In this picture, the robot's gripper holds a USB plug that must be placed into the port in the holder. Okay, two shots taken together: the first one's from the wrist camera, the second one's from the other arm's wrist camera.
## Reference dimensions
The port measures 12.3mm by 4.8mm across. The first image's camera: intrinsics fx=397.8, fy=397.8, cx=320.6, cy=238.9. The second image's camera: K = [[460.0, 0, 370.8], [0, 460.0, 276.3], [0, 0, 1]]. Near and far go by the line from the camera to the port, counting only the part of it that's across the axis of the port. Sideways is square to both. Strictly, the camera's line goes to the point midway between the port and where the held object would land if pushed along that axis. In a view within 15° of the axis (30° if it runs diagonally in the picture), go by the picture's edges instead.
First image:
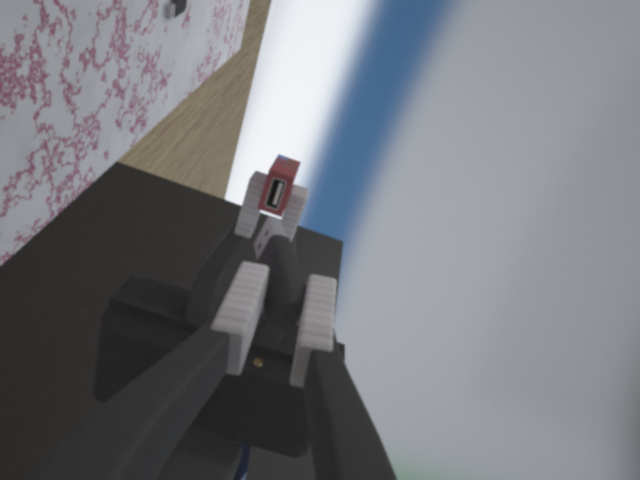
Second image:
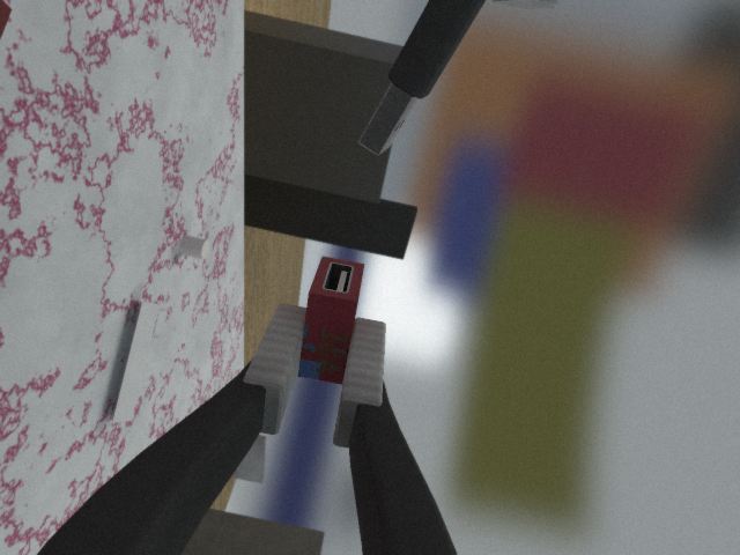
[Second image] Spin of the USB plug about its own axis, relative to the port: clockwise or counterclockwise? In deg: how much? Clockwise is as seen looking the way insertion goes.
clockwise, 9°
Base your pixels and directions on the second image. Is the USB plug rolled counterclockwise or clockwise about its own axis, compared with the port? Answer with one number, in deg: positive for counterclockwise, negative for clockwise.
-9
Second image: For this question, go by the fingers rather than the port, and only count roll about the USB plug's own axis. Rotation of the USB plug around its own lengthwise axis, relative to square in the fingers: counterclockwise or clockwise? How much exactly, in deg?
clockwise, 19°
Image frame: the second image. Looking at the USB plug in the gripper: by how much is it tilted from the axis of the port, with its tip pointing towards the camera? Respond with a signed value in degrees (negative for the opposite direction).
-2
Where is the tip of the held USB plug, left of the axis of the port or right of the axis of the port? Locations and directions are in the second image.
right
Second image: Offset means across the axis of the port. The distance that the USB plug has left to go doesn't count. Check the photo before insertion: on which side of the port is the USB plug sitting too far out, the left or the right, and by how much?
The right, 2.8 mm
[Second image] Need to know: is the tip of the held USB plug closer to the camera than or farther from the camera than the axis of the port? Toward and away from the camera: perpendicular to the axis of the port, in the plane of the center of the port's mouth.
closer
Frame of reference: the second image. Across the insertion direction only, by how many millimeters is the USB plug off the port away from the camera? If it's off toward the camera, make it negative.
-1.3 mm
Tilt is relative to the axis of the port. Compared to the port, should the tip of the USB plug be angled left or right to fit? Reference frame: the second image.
Right.
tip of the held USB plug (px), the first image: [266, 232]
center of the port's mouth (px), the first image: [275, 193]
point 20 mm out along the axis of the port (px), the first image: [265, 213]
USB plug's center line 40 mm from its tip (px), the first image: [289, 316]
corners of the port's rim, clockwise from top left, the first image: [273, 178], [285, 182], [276, 209], [265, 205]
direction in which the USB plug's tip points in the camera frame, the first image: [-0.26, -0.55, 0.79]
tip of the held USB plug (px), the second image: [374, 145]
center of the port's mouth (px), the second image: [338, 277]
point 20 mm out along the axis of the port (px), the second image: [352, 193]
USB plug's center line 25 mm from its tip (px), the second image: [449, 16]
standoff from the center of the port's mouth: 30.7 mm
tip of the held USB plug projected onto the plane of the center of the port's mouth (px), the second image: [350, 281]
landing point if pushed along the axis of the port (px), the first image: [281, 198]
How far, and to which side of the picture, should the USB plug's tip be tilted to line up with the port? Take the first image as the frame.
20° to the right
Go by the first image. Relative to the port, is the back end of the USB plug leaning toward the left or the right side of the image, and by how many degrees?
Toward the right side, 20 degrees
